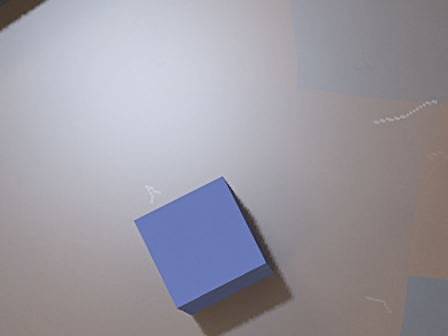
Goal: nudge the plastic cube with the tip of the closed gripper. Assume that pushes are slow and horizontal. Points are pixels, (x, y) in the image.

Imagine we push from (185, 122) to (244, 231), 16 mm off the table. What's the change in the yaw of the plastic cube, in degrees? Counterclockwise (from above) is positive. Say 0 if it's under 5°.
-54
